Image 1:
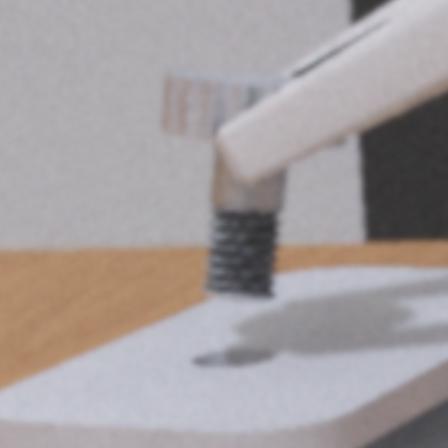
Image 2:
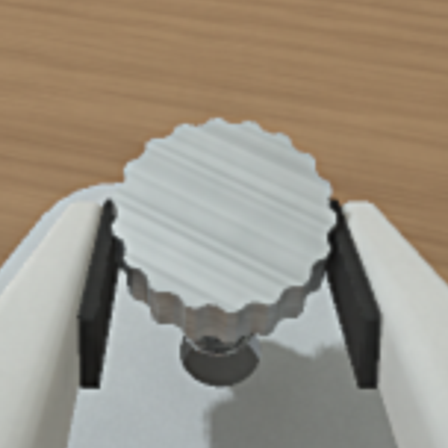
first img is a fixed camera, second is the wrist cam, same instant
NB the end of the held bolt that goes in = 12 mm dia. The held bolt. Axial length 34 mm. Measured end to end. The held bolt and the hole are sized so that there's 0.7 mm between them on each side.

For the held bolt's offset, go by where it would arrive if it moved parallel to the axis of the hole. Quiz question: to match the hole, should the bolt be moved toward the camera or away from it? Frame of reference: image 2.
Away from it

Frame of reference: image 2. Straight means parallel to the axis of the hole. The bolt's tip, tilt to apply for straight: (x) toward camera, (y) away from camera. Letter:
x
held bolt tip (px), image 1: (238, 296)
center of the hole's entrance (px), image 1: (233, 358)
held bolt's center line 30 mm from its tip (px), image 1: (256, 104)
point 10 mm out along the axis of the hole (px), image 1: (229, 296)
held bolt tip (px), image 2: (218, 322)
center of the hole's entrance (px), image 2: (220, 350)
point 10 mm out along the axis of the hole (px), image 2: (218, 314)
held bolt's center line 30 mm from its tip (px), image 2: (222, 223)
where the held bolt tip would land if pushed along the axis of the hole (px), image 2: (220, 357)
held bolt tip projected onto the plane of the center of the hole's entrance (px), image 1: (243, 357)
